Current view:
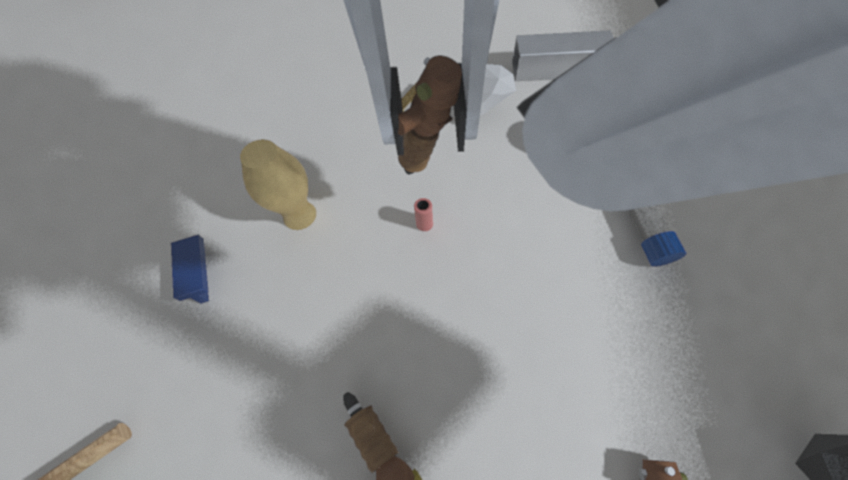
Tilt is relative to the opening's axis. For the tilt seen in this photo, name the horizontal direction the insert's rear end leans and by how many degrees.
Right, 15.5°
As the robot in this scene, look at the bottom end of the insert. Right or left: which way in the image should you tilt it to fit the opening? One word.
right
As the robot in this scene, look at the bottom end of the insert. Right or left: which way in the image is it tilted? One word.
left
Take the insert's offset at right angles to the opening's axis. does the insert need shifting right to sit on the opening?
yes
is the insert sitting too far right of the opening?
no
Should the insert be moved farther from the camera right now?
No
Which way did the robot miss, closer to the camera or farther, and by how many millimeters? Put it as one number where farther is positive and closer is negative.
+4 mm
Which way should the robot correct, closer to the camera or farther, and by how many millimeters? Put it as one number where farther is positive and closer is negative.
-4 mm
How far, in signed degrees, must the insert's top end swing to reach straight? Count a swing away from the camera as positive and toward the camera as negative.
+6.0°
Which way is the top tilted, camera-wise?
Toward the camera.
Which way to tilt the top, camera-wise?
Away from the camera.
